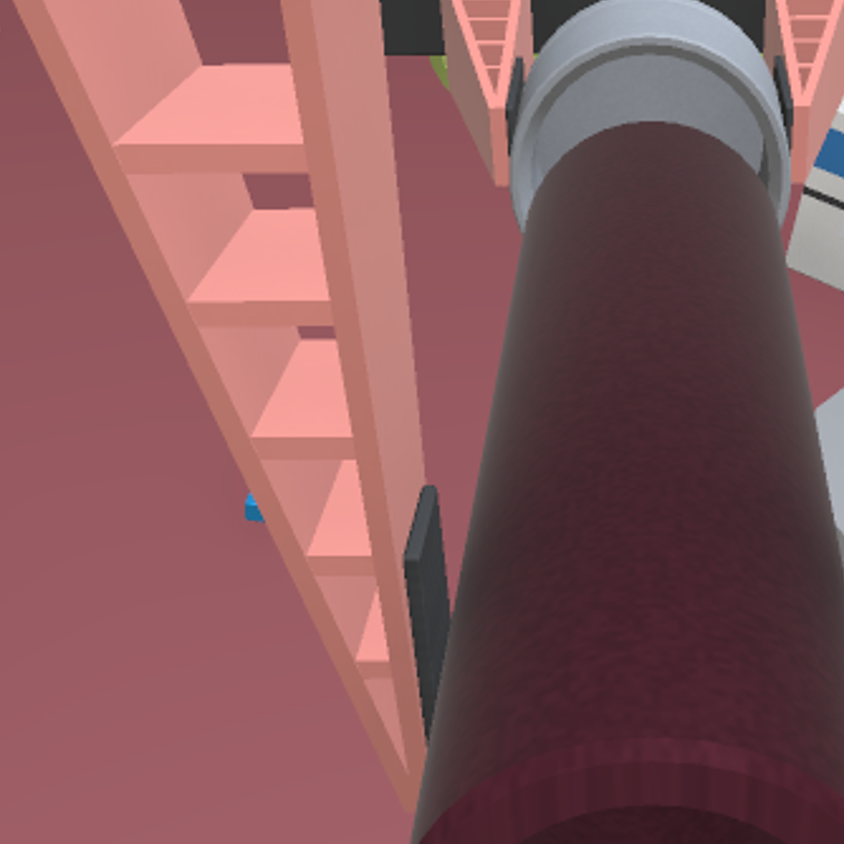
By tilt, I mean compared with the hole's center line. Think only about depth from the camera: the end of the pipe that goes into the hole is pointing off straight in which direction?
Away from the camera
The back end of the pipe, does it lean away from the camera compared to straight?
No
